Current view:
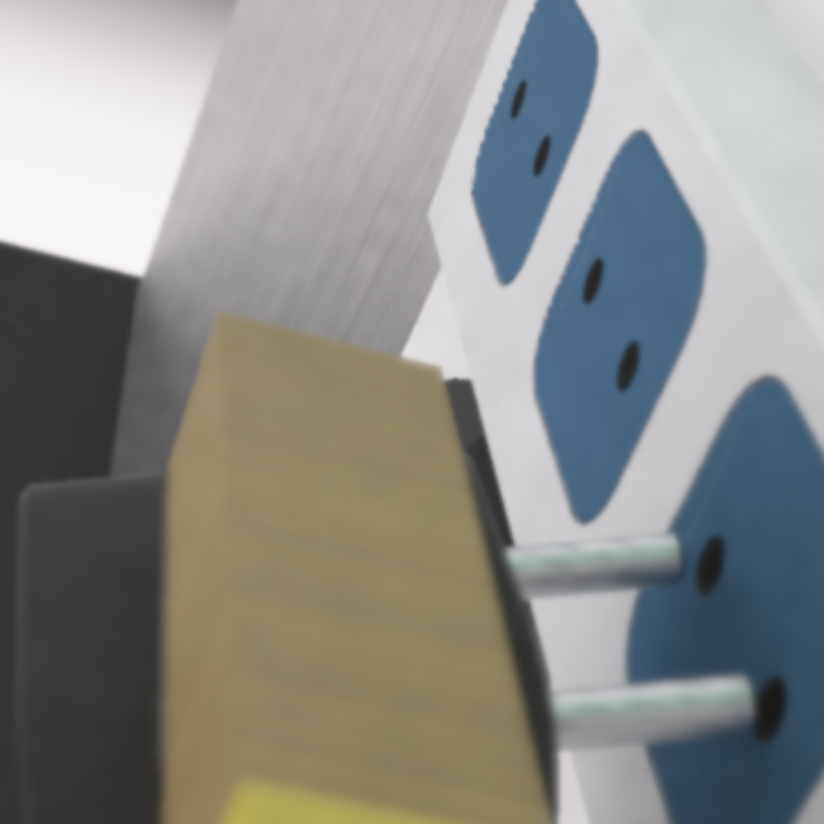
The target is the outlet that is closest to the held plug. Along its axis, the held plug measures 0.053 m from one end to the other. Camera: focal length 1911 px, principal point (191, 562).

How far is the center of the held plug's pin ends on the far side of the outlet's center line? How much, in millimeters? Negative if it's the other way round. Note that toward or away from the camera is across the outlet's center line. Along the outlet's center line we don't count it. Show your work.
Tip at (712, 627), outlet at (738, 633)
Gap along the axis ≈ 2.1 mm
Pushed straight in, it lands at (738, 633)
Its miss has a component of 0.2 px to the far side
Scale that way ≈ 5.65 px/mm
Offset = 0.2 / 5.65 = 0.0 mm
Answer: 0.0
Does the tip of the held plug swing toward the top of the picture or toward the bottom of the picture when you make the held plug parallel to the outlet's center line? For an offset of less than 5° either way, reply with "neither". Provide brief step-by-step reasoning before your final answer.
Tip at (712, 627)
50 mm back along its center line: (69, 686)
If it were straight, that would be at (86, 478)
The difference has a component of 210.3 px toward the bottom of the picture
At about 13.27 px/mm, that's 210.3 / 13.27 = 15.8 mm
Its rear end leans asin(15.8 / 50) = 18° that way, so its tip points toward the top of the picture
Answer: Down
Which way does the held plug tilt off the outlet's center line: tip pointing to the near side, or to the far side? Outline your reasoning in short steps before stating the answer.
If it were straight, the held plug would be seen about 66° from end-on
It's seen about 74° from end-on
Its rear end leans 74 - 66 = 8° to the far side, so its tip points to the near side
Answer: Near side
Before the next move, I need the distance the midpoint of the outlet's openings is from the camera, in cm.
15.5 cm
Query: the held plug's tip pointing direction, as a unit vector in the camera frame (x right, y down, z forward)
[1.00, -0.09, 0.02]
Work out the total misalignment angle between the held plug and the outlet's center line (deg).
20
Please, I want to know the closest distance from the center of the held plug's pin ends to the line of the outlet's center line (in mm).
0.0
